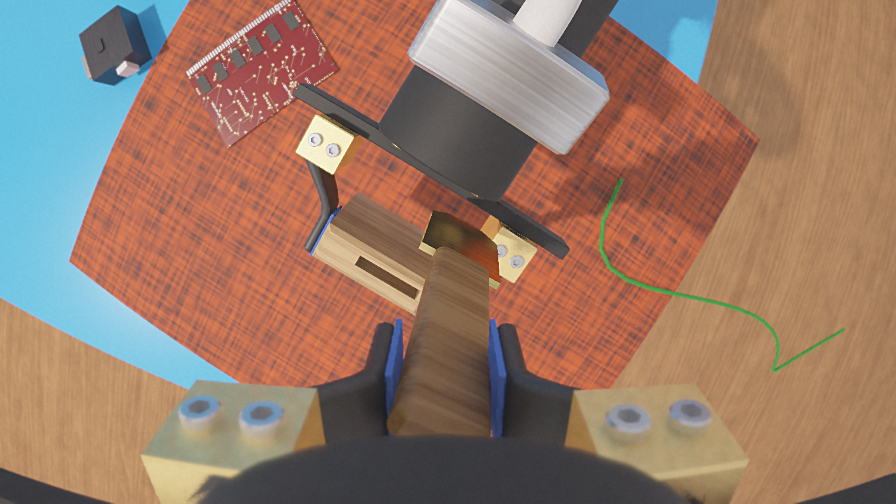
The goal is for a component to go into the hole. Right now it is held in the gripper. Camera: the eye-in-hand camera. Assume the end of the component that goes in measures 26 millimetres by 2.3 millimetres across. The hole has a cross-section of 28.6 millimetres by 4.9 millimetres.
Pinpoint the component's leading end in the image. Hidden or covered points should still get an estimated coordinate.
(464, 223)
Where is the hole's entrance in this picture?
(387, 278)
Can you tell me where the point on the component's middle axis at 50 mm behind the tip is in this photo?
(458, 276)
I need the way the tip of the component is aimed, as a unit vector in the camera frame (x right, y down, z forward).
[0.07, -0.34, 0.94]
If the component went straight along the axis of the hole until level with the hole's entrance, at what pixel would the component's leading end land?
(464, 217)
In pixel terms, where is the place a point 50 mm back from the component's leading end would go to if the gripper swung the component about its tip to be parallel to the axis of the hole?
(465, 274)
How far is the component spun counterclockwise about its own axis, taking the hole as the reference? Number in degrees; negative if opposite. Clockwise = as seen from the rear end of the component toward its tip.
3.5
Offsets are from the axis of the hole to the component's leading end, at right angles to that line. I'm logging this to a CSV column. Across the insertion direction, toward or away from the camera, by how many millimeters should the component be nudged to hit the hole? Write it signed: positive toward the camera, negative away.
-31.8
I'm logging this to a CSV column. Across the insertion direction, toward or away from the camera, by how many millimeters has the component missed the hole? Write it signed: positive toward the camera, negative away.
31.8
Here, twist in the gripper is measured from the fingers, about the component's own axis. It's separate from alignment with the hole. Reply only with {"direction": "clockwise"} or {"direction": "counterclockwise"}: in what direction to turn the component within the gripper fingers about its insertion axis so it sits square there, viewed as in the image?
{"direction": "counterclockwise"}
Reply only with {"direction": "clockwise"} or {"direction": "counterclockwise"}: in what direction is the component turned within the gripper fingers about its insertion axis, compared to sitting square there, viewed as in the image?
{"direction": "clockwise"}
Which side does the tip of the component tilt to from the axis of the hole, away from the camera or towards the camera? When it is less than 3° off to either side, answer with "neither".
neither
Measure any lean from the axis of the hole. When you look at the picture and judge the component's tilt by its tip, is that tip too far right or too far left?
The tip is too far right.
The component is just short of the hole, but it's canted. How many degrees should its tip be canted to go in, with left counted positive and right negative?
+1.8°
